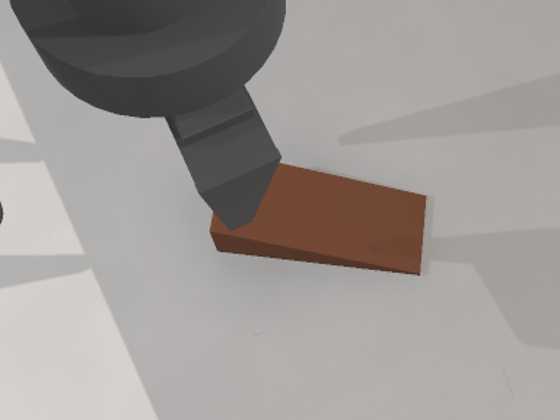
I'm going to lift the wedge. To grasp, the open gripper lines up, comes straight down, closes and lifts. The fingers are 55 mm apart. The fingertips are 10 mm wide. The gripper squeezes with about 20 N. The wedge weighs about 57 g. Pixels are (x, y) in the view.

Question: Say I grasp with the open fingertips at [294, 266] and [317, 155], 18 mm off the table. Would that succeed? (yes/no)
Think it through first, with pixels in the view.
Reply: Way in: clear.
The fingers overlap it by 3 mm from their tips.
Width at the pads: 39 mm
Once gripped, the pads press on it about 5° from head-on.
Weight: about 57 g
Center of mass: [295, 213], 5 mm horizontally from the middle of where it's gripped
The pads can hold that.
Answer: yes
